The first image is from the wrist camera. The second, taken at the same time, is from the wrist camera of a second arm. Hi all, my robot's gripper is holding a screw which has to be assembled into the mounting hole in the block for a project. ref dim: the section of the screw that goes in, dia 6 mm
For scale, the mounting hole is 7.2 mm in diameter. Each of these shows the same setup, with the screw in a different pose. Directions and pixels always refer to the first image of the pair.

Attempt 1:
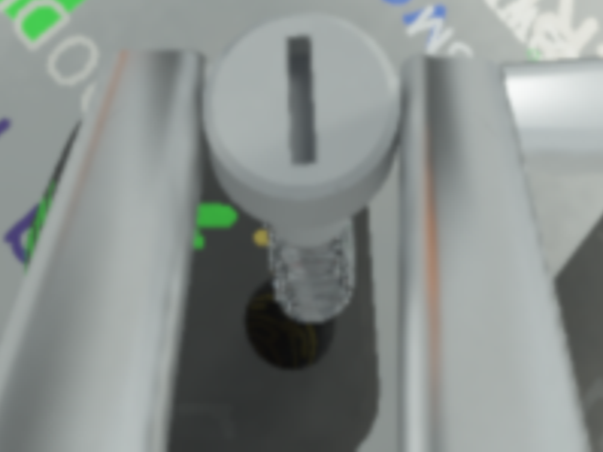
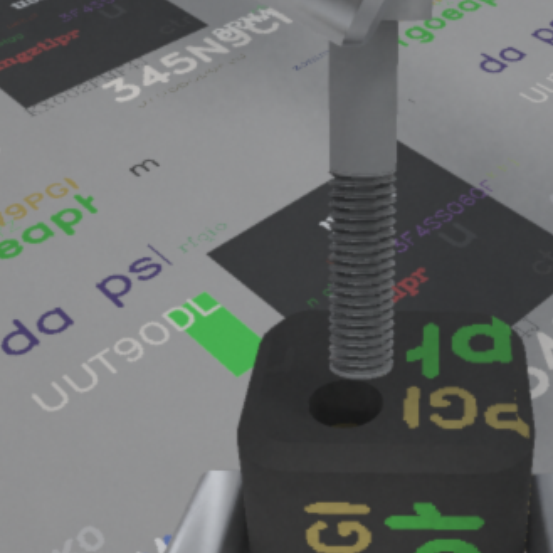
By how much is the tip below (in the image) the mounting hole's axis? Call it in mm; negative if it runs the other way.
-1.7
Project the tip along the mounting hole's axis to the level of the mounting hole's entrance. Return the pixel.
(297, 300)
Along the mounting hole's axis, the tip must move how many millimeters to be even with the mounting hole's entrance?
4.7 mm

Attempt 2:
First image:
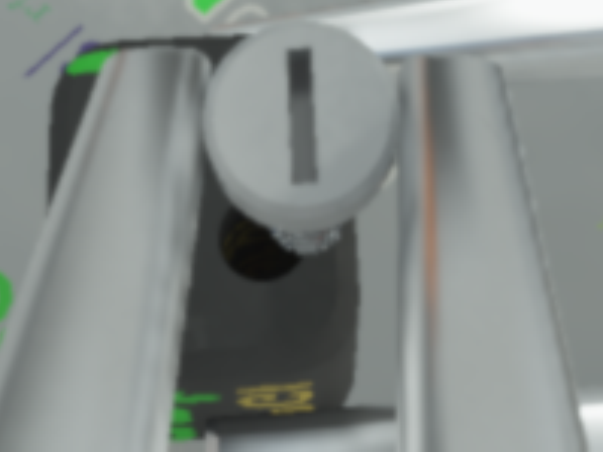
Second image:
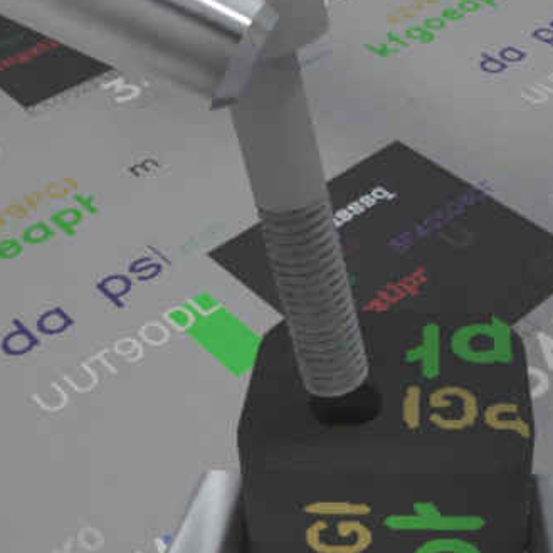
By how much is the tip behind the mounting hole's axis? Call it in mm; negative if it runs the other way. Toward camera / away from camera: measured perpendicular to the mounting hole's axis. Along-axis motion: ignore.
-0.4
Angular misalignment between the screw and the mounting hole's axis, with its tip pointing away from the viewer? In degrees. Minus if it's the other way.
9
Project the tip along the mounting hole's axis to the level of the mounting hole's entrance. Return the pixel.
(308, 238)
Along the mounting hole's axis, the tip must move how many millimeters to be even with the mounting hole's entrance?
5.9 mm
